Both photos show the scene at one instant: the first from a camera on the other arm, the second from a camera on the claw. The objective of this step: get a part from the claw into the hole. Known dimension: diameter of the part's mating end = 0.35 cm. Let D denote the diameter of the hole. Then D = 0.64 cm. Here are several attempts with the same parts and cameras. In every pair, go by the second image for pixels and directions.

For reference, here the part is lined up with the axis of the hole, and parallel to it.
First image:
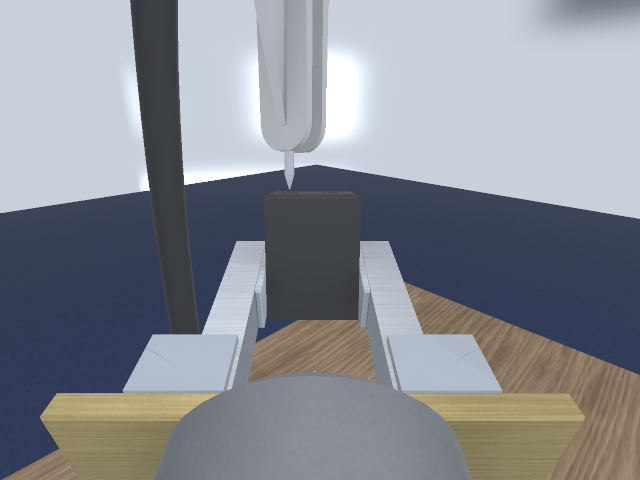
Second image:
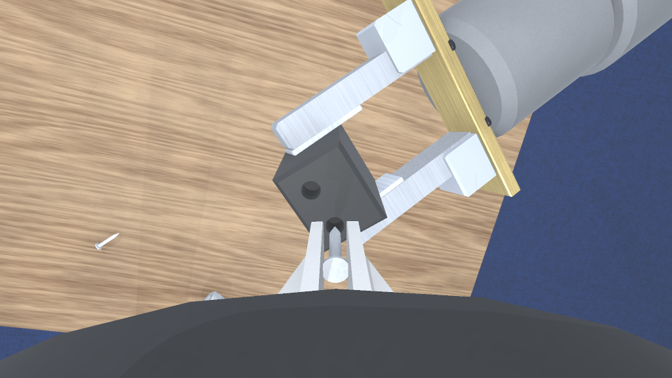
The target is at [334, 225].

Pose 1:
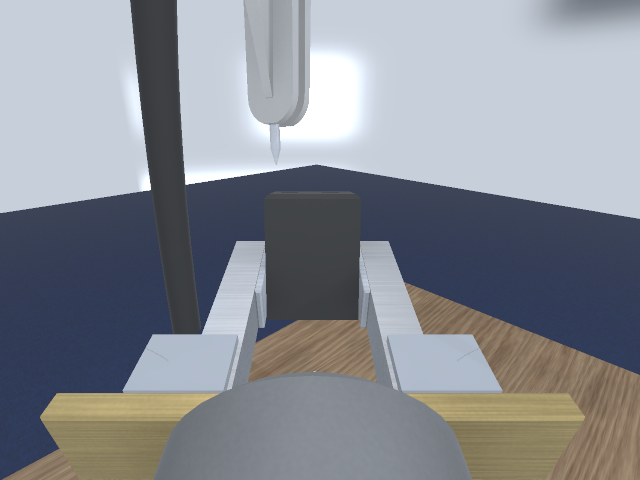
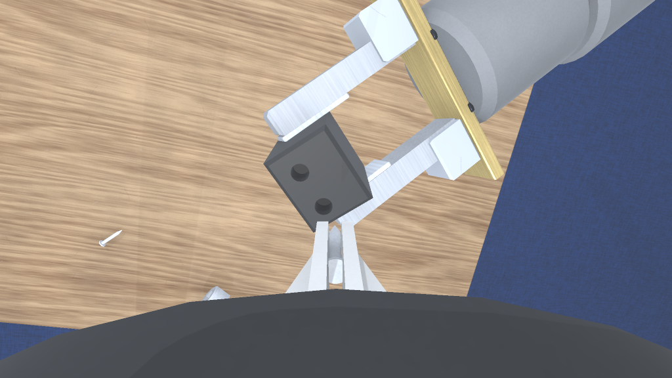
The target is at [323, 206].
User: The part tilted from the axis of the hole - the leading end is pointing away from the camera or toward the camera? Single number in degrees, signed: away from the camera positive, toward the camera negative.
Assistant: -2

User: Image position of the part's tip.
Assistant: [334, 226]

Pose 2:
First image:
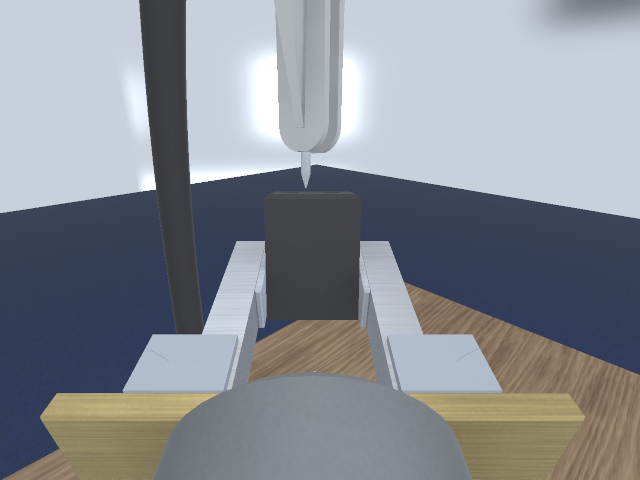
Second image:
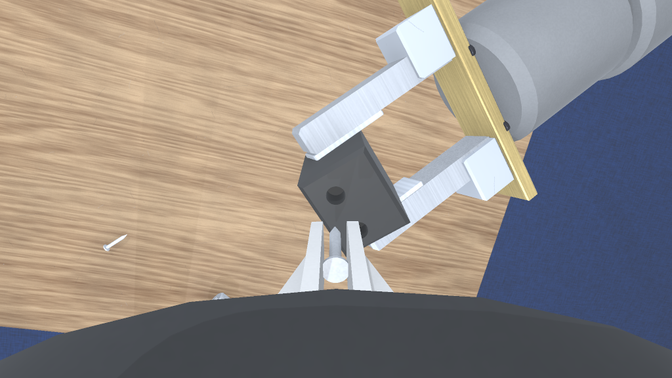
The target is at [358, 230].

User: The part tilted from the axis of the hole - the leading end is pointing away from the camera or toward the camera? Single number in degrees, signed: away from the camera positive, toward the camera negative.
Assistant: 0

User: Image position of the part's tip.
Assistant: [334, 227]
